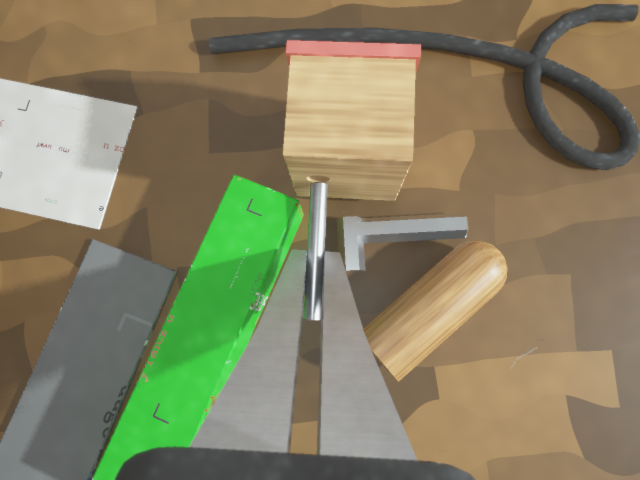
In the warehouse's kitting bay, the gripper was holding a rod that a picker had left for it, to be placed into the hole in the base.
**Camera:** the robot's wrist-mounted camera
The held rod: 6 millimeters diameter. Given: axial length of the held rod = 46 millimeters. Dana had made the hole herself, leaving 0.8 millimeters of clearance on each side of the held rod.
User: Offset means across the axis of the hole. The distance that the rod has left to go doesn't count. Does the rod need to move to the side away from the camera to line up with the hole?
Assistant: No

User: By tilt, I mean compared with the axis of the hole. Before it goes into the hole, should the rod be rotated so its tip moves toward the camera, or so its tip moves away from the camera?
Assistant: It should be rotated so its tip moves away from the camera.

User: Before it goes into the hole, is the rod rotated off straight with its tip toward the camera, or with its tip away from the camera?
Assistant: It's rotated with its tip toward the camera.

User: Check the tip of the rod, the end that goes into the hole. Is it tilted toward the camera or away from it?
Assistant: Toward the camera
